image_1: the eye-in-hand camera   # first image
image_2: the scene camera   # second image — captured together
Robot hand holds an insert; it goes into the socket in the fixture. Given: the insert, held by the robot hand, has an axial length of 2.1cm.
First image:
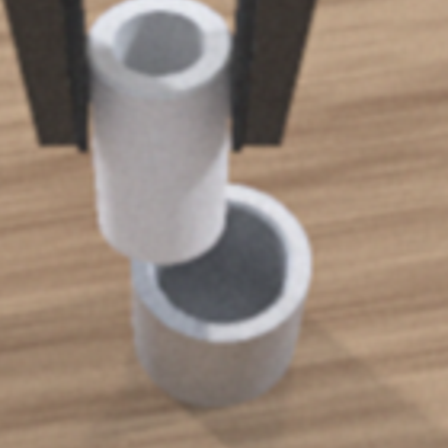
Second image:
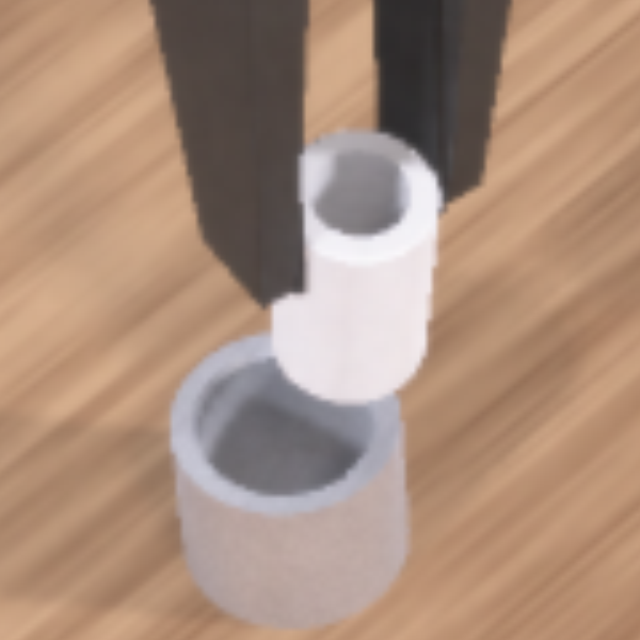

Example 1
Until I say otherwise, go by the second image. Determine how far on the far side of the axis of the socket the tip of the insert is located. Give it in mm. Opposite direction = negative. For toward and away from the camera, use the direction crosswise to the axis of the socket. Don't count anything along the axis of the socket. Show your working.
The second image: tip at x=348, y=336, socket at x=284, y=421
The first image: tip at x=161, y=215, socket at x=220, y=260
Let g be the gap along the axis, d the offset away from the second image's camera, and s the offset to the right in the second image
s ≈ 5.8 mm
In the second image it looks 6.4 mm out along the axis: 0.62 g + 0.79 d - 0.01 s = 6.4
In the first image it looks 4.1 mm out along the axis: 0.53 g - 0.77 d + 0.37 s = 4.1
Solving: g = 7.3 mm, d = 2.5 mm
So: 2.5

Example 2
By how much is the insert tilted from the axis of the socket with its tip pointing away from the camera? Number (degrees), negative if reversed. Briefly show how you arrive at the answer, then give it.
Tip at x=348, y=336
20 mm back along its center line: x=358, y=202
If it were straight, that would be at x=335, y=179
The difference has a component of 23.4 px closer to the camera
At about 9.65 px/mm, that's 23.4 / 9.65 = 2.4 mm
Its rear end leans asin(2.4 / 20) = 7° that way, so its tip points farther from the camera
So: 7

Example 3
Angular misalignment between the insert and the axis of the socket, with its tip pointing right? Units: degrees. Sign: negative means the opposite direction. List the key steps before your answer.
Tip at x=348, y=336
20 mm back along its center line: x=358, y=202
If it were straight, that would be at x=335, y=179
The difference has a component of 21.0 px right
At about 12.63 px/mm, that's 21.0 / 12.63 = 1.7 mm
Its rear end leans asin(1.7 / 20) = 5° that way, so its tip points left
So: -5
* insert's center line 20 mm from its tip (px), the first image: x=159, y=55
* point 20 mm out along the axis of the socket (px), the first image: x=230, y=142
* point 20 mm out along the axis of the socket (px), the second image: x=270, y=268
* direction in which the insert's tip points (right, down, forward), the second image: [0.02, 0.57, 0.82]
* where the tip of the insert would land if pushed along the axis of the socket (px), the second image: x=353, y=391
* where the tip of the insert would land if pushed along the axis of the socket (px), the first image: x=161, y=254

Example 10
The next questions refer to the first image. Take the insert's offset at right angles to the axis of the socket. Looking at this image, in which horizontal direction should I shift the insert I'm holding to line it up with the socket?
To the right.

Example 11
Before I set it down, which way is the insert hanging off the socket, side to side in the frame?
Left
